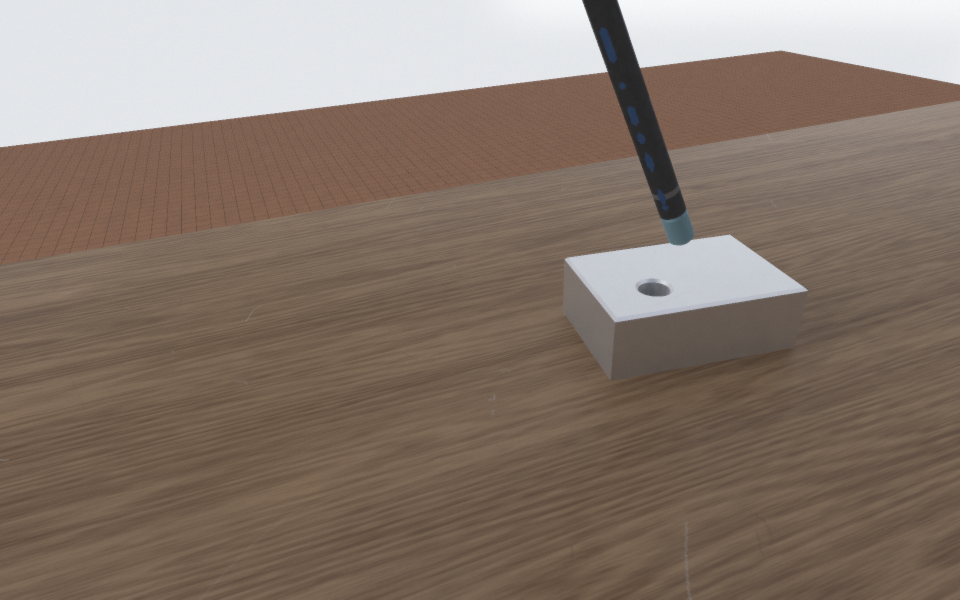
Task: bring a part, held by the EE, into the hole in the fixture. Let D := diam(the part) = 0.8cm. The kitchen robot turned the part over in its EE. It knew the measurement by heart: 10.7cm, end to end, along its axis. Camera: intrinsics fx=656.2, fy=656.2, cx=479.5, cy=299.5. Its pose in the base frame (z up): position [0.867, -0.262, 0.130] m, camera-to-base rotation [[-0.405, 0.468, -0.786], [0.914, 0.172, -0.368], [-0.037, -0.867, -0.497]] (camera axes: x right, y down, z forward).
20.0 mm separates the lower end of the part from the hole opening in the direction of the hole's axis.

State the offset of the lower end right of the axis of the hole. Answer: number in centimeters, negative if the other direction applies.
0.7
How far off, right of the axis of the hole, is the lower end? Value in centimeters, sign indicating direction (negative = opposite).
0.7
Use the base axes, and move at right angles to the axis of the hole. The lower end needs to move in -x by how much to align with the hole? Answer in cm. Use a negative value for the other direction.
0.3
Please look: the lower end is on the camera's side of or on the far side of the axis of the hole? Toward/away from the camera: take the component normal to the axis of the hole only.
camera's side
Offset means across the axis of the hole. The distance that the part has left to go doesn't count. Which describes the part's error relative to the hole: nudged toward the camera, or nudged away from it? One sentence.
It's nudged toward the camera.
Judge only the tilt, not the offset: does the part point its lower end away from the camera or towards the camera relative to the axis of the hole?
away
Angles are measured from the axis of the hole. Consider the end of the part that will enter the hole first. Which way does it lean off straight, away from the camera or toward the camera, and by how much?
Away from the camera, 13°
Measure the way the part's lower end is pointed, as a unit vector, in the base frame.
[-0.25, 0.33, -0.91]
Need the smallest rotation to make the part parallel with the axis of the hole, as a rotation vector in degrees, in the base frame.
[-19, -15, 0]
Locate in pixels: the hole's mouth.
(654, 287)
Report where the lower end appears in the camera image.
(682, 239)
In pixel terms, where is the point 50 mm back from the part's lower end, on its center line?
(632, 94)
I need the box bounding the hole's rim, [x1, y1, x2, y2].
[638, 279, 670, 295]
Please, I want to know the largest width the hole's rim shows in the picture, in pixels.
33 px
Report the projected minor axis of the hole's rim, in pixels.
15 px
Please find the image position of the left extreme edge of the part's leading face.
(672, 241)
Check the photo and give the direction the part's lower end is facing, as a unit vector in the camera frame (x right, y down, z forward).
[0.43, 0.73, 0.53]
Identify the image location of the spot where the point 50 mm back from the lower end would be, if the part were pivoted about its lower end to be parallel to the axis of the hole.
(703, 70)
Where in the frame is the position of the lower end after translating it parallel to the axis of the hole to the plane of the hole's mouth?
(675, 295)
